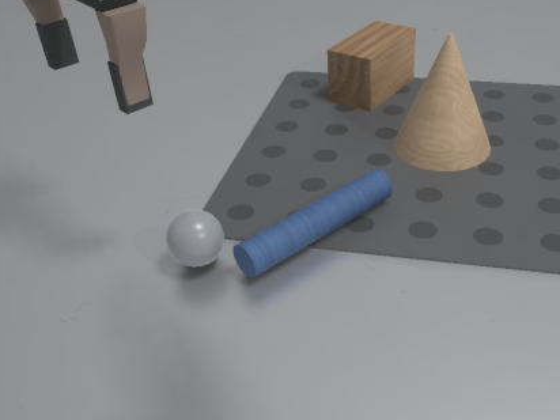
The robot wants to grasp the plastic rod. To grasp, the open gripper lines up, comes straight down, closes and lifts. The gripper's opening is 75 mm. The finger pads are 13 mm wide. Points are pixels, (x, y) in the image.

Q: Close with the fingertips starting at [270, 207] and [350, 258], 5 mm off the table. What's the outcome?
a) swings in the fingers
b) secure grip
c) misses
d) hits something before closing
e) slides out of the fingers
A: b
